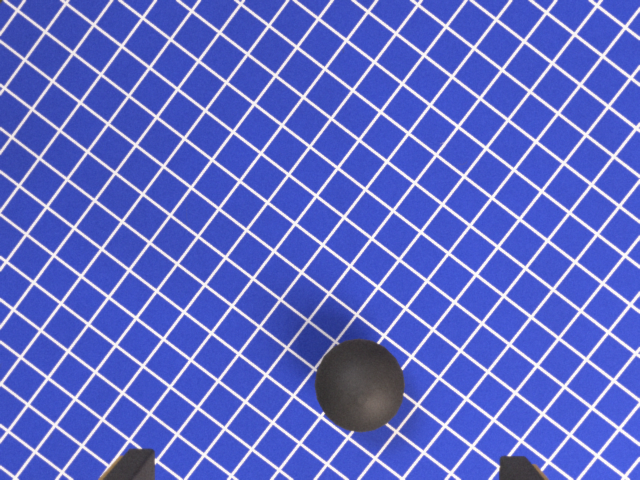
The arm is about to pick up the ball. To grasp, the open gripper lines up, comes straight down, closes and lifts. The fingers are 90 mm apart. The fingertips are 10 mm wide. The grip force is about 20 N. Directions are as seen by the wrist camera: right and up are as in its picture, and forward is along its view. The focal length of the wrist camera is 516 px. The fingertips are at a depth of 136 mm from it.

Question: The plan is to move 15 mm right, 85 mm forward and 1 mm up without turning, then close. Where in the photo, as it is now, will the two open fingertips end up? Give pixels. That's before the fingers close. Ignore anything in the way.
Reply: (254, 379) and (465, 383)

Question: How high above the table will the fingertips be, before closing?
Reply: 12 mm

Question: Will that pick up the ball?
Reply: Yes

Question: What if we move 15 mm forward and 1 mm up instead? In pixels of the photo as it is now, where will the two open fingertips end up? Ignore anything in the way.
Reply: (172, 444) and (480, 450)

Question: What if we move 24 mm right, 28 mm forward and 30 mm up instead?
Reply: (258, 339) and (543, 343)
